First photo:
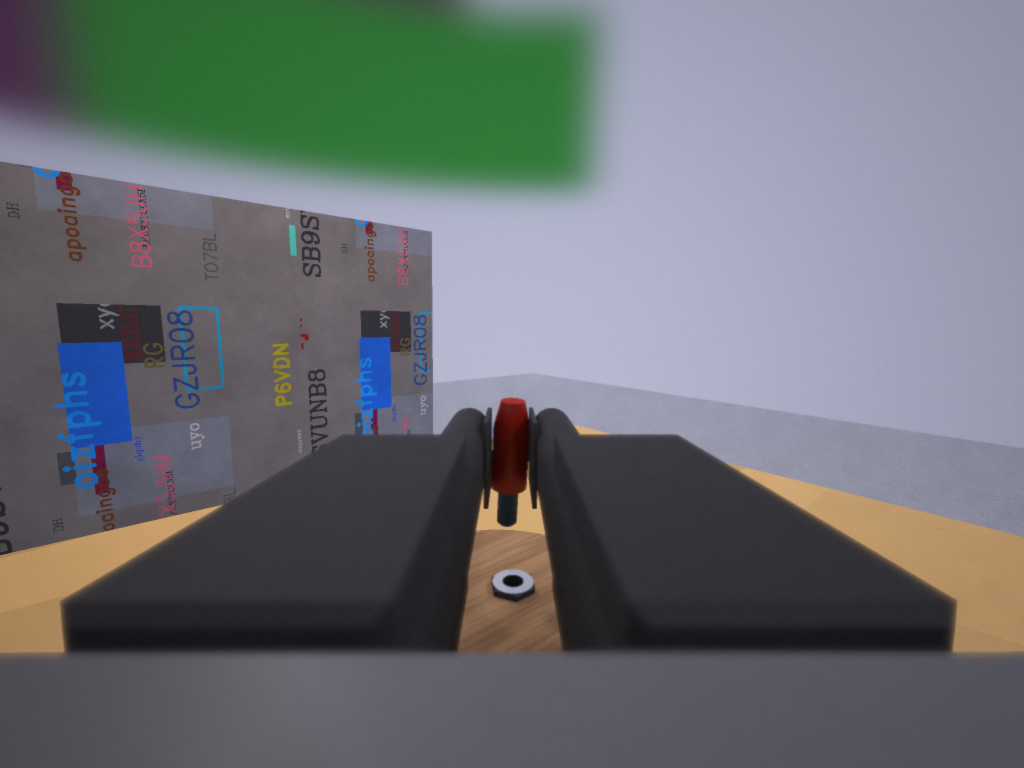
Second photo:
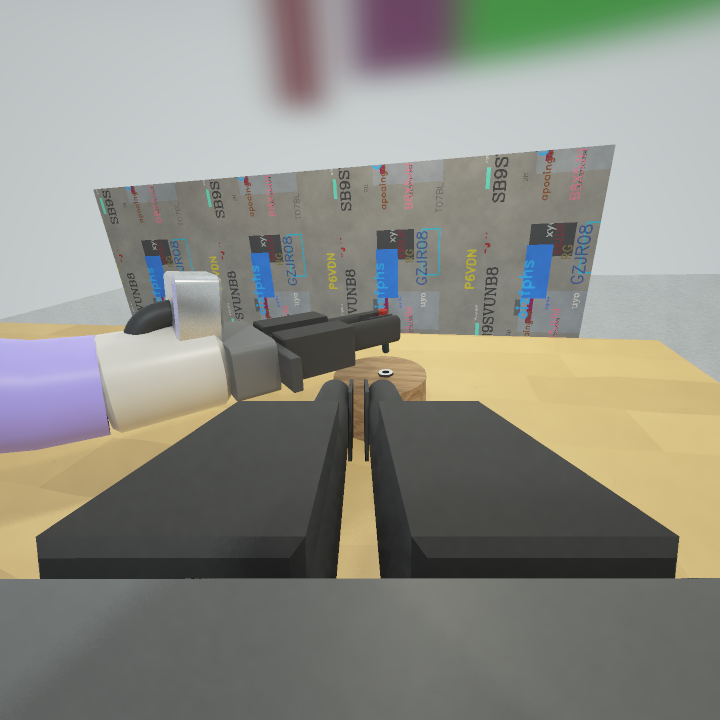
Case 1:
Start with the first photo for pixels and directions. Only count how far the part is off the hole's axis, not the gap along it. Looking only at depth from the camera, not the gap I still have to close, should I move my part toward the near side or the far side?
Toward the near side.
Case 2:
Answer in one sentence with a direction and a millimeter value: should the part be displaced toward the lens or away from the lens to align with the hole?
It should be displaced 2 mm toward the lens.
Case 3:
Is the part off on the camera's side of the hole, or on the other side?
the other side
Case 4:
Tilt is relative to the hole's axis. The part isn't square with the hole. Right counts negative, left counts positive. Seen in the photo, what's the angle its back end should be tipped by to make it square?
2°
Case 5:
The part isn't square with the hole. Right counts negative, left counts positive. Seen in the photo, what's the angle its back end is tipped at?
-2°
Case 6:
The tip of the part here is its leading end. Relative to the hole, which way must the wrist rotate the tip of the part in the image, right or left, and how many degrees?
Right, 2 degrees
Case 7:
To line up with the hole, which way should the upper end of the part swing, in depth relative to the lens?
Away from the lens
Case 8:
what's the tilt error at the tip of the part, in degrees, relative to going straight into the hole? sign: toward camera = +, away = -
-4°
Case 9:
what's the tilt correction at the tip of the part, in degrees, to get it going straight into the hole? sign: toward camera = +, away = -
+4°
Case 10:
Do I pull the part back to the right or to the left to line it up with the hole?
right
